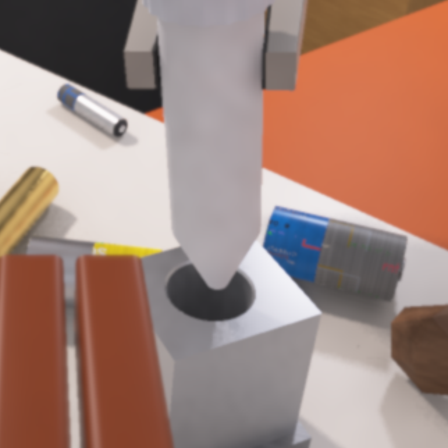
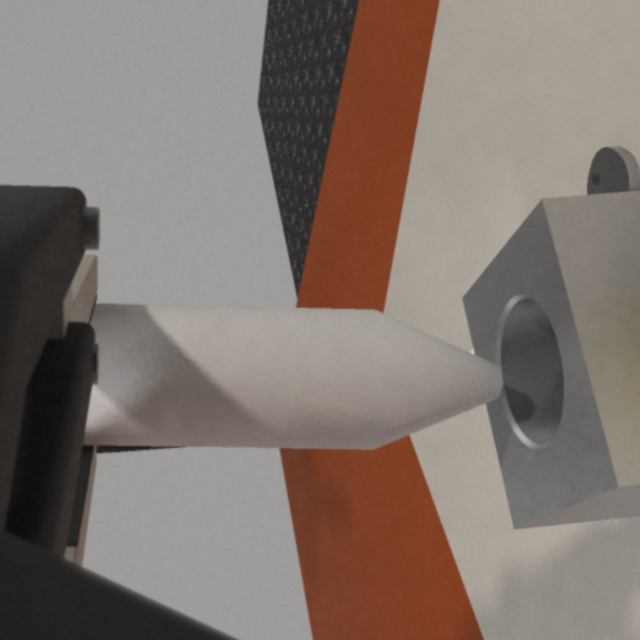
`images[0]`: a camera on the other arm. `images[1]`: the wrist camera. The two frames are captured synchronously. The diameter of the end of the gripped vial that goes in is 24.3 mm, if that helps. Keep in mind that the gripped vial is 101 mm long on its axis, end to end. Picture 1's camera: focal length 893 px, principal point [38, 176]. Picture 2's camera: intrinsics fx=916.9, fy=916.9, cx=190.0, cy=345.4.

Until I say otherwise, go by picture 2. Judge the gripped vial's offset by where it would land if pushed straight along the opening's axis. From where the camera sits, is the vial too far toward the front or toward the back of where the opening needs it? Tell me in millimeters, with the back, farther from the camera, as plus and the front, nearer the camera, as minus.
+2 mm
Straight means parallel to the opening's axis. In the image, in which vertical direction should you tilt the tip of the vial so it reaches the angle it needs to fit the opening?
Up
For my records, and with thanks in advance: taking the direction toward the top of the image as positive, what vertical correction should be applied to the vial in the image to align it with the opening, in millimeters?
+1 mm
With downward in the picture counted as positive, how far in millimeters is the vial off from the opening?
+1 mm
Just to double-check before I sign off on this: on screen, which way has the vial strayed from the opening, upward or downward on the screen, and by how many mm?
Downward, 1 mm
